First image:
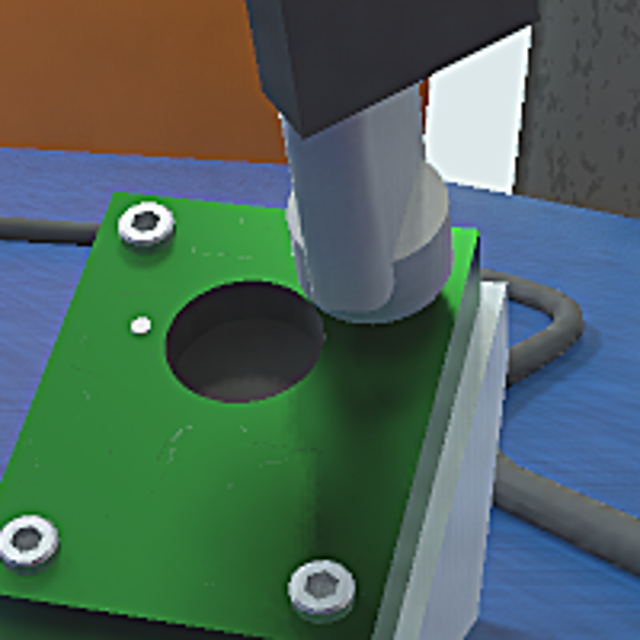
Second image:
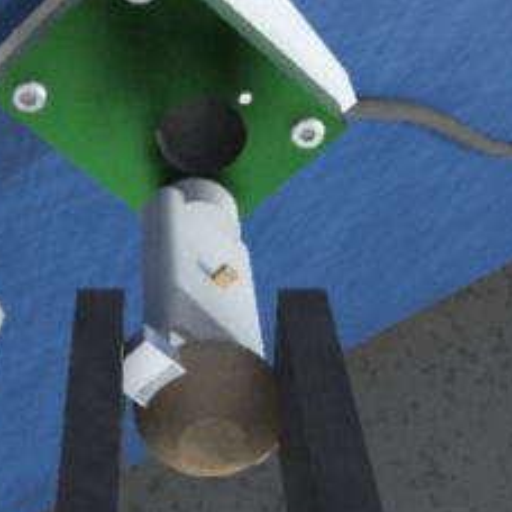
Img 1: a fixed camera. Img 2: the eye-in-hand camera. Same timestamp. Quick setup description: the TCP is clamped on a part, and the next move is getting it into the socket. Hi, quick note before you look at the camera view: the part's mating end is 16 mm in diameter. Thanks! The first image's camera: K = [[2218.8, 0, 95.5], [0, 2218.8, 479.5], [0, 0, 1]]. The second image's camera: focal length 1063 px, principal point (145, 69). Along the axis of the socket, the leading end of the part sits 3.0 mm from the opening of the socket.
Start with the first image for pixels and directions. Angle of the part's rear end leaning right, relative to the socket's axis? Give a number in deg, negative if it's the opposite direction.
-2
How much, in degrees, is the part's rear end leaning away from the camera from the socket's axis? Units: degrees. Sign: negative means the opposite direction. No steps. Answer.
0
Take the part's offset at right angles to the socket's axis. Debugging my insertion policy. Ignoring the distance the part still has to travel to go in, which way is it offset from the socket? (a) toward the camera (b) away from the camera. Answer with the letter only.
b
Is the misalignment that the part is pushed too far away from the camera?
Yes
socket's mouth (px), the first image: (243, 340)
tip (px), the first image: (375, 266)
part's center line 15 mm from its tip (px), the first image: (361, 164)
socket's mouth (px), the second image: (202, 136)
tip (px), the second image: (194, 213)
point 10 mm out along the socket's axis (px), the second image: (204, 164)
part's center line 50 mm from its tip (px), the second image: (208, 396)
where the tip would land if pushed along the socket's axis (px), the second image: (193, 204)
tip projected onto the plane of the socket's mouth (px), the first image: (377, 286)
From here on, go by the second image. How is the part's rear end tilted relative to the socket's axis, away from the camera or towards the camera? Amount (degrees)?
towards, 2°
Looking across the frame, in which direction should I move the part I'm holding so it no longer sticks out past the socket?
To the right.
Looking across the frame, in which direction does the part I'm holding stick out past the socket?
To the left.
